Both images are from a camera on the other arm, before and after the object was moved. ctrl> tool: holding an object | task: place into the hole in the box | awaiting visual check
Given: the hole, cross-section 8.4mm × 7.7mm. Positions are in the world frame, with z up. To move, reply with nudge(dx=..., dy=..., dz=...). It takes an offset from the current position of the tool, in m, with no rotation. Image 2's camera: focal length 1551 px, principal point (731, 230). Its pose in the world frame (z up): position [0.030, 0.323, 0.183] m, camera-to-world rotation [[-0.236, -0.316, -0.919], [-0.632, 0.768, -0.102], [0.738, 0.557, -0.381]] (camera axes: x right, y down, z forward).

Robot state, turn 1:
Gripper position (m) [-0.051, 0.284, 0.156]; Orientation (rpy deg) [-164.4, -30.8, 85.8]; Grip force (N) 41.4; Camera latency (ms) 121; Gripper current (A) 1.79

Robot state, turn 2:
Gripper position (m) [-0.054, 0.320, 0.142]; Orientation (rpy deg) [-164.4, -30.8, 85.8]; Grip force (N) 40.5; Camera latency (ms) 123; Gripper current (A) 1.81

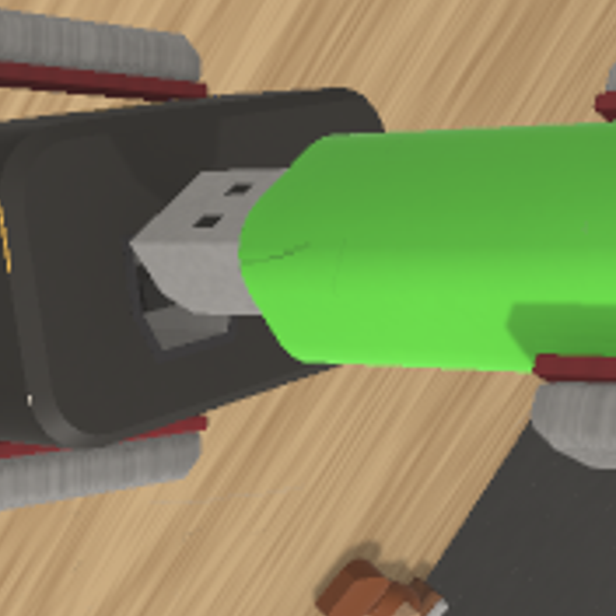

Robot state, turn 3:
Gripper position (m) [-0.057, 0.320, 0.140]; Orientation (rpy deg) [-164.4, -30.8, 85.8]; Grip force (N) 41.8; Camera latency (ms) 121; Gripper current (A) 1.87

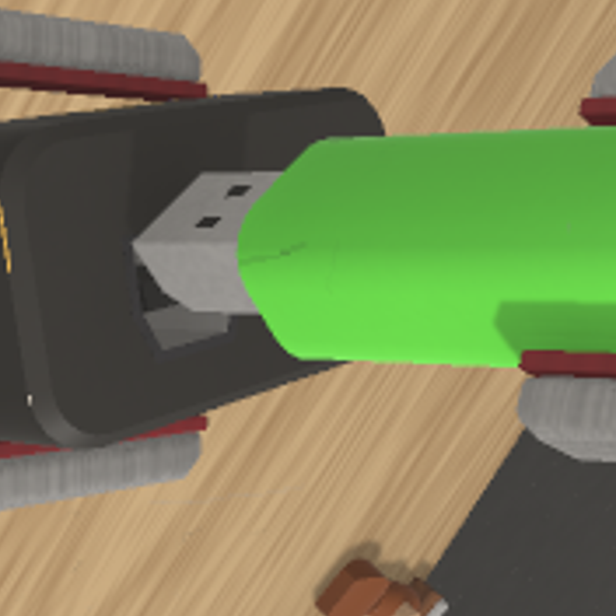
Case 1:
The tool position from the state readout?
[-0.057, 0.320, 0.140]
